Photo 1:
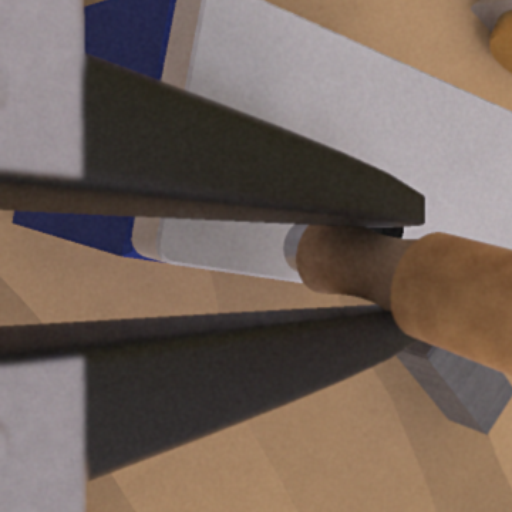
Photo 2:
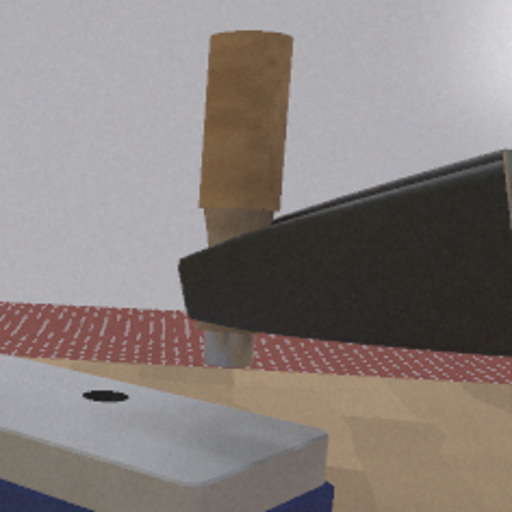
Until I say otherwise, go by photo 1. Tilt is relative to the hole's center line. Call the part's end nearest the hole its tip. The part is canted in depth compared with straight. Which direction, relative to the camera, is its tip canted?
Toward the camera
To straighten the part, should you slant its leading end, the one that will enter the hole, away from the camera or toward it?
away
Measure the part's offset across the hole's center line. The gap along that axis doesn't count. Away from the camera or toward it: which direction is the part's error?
Toward the camera.
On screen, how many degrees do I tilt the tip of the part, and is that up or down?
4°, down
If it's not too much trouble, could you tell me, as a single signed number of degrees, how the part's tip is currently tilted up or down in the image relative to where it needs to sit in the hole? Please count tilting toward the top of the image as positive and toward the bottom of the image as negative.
+4°
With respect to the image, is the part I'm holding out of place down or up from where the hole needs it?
down
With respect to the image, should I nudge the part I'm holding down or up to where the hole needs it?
up
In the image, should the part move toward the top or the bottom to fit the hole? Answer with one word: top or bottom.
top
